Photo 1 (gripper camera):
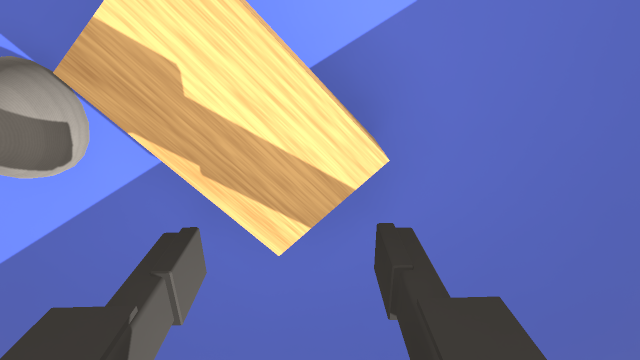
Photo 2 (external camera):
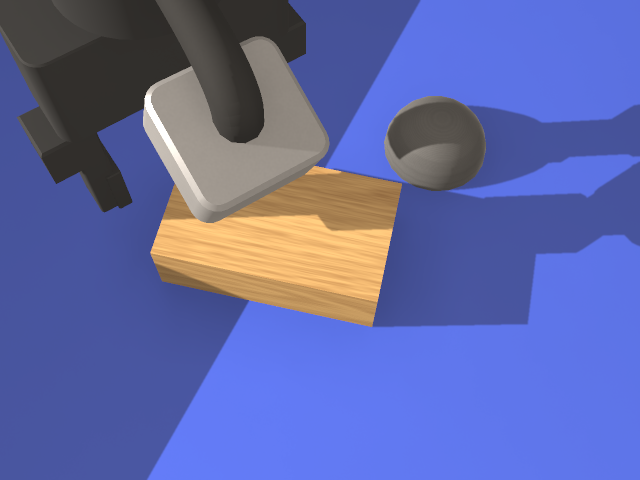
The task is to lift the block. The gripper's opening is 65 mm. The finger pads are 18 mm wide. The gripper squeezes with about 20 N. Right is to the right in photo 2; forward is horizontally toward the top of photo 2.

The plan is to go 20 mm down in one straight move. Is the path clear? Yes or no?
Yes
